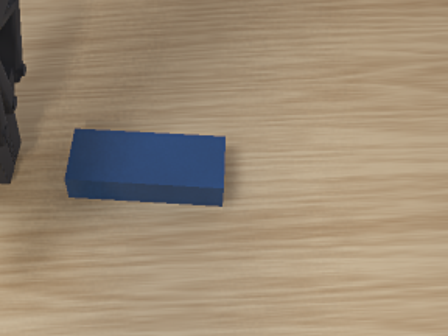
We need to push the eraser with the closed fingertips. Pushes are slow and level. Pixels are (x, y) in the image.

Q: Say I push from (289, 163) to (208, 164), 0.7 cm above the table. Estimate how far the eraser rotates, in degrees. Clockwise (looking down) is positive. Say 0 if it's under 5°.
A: 0

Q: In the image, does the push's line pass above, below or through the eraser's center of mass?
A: Through it

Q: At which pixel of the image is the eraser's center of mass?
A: (147, 166)

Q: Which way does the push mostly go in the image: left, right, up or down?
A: left
